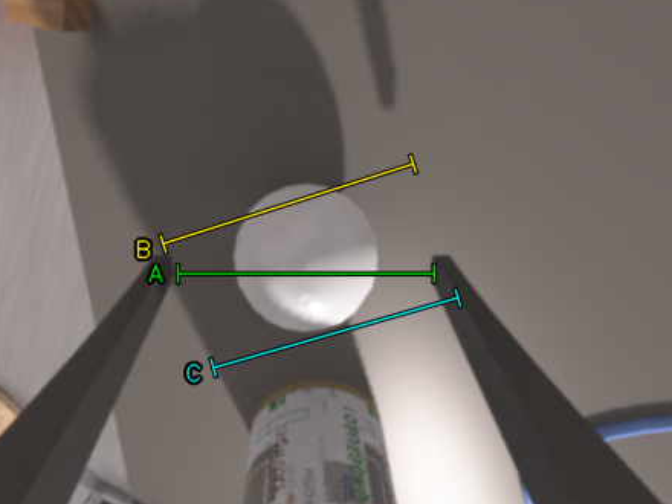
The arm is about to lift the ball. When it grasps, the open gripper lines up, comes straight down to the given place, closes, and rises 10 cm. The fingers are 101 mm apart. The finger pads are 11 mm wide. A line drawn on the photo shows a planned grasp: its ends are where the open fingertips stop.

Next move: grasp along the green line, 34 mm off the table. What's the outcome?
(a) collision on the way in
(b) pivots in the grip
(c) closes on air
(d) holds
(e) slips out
d
